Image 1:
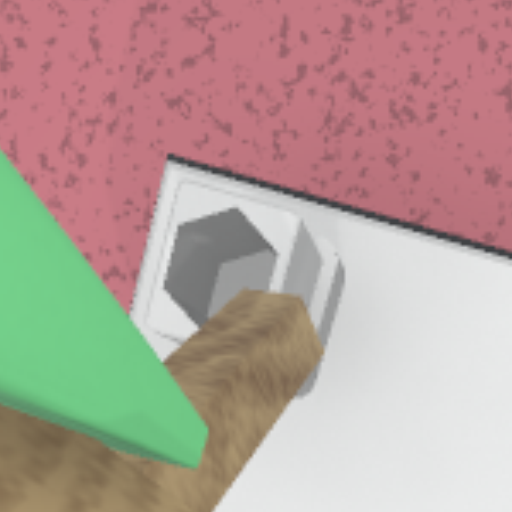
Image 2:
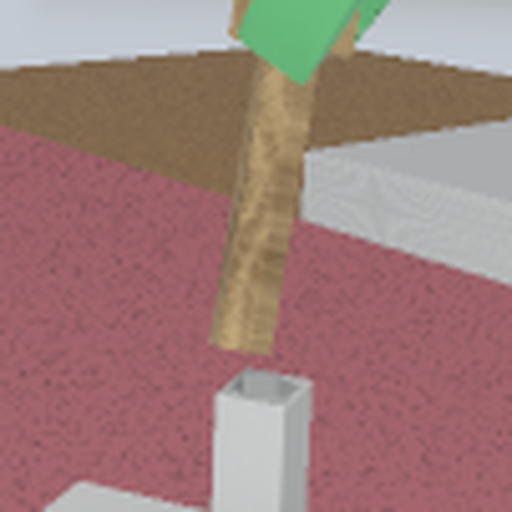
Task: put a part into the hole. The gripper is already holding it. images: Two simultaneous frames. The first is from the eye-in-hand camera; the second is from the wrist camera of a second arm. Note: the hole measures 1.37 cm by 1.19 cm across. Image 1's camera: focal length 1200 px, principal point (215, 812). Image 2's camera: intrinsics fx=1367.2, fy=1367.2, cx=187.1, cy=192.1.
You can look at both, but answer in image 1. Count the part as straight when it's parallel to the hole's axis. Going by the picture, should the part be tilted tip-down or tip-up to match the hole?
tip-down
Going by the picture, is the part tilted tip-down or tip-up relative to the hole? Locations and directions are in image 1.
tip-up
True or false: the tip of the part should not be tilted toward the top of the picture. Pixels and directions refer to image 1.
True
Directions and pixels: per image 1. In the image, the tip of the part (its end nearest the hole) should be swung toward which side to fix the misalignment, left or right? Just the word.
left
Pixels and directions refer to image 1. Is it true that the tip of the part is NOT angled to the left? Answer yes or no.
yes
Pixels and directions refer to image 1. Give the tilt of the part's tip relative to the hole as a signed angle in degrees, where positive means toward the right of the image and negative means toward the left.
+5°
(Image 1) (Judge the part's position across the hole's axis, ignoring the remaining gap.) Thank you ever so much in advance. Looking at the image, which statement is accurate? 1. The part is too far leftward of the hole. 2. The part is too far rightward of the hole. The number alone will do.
2
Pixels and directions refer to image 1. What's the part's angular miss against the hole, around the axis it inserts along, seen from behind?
21 degrees clockwise
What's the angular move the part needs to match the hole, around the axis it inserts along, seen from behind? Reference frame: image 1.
21 degrees counterclockwise
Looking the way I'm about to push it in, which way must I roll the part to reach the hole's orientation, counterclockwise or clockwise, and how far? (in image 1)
Counterclockwise, 21°.
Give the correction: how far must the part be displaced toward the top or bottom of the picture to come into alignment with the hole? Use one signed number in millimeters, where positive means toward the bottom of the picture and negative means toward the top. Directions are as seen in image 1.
-8 mm
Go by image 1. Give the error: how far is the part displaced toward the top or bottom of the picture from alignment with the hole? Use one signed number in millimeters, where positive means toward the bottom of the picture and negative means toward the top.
+8 mm
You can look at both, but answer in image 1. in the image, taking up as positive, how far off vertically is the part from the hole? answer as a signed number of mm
-8 mm
